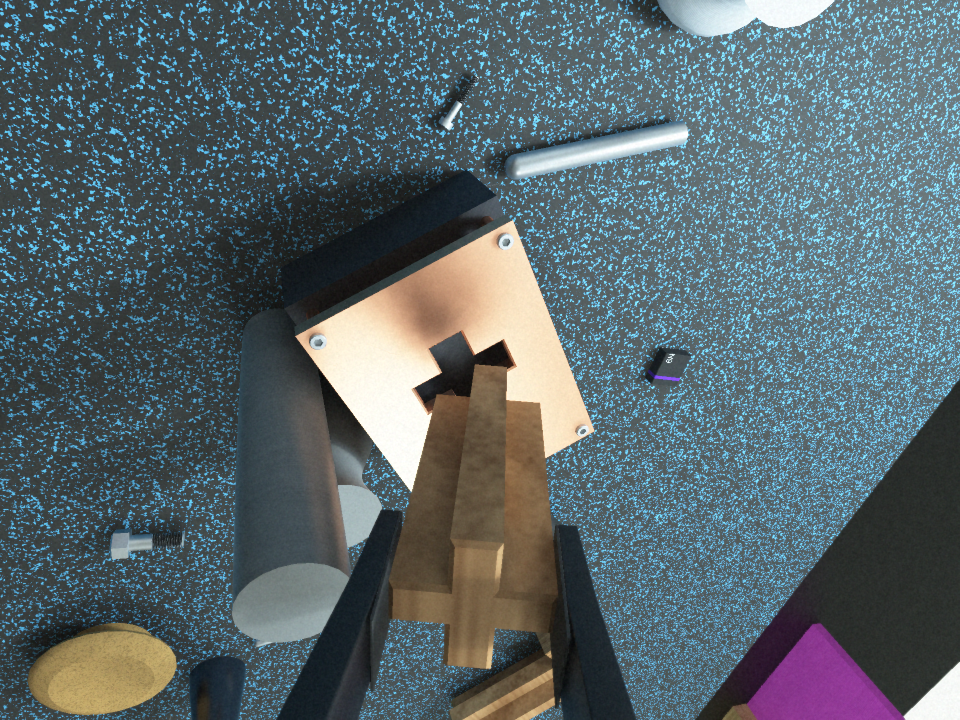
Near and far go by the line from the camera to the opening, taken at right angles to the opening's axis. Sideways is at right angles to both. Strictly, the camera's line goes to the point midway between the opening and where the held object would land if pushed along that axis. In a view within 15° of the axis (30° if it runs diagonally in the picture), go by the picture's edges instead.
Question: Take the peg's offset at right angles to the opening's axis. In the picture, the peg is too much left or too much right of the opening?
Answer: Too much right
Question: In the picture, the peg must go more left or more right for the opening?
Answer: More left
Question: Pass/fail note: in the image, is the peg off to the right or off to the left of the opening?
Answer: Off to the right
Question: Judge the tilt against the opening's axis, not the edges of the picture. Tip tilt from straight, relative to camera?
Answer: 17° away from the camera.
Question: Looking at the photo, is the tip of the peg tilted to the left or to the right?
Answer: To the right.
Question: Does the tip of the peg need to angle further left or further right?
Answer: Further left
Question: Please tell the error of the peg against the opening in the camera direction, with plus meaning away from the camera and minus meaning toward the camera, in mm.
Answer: -1.0 mm
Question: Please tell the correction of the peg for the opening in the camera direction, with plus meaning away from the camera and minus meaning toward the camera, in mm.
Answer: +1.0 mm
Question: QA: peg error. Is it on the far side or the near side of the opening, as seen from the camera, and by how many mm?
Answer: Near side, 1.0 mm
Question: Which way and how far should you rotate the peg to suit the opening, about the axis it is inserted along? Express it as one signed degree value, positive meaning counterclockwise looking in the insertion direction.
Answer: +28°
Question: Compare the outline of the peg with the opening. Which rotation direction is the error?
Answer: Clockwise
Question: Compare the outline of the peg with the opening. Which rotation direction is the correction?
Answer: Counterclockwise
